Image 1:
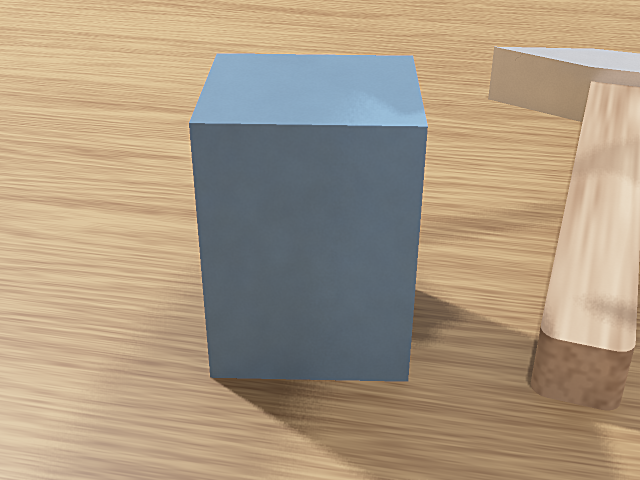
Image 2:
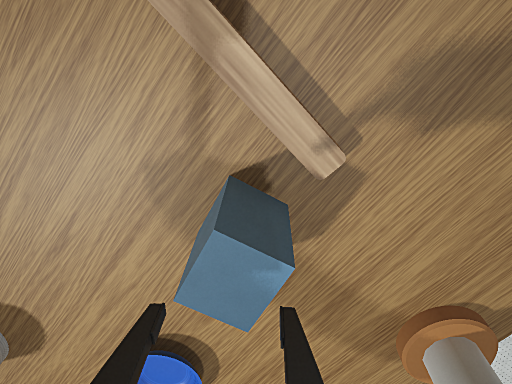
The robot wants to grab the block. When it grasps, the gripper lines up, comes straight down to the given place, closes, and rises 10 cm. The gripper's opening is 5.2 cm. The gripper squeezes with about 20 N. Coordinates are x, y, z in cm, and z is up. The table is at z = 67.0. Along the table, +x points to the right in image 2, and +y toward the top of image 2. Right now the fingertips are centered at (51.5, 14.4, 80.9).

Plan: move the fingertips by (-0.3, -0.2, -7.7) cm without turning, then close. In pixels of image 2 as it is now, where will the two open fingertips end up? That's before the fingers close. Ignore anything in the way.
(193, 225) and (271, 227)

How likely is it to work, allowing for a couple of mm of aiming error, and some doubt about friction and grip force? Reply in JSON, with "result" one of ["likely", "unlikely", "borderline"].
{"result": "unlikely"}

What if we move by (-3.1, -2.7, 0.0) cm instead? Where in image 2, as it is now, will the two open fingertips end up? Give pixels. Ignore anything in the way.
(108, 347) and (213, 351)

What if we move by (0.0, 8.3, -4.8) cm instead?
(174, 105) and (281, 106)

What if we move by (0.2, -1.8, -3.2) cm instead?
(188, 291) and (281, 293)

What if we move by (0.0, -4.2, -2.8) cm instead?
(187, 327) and (276, 330)
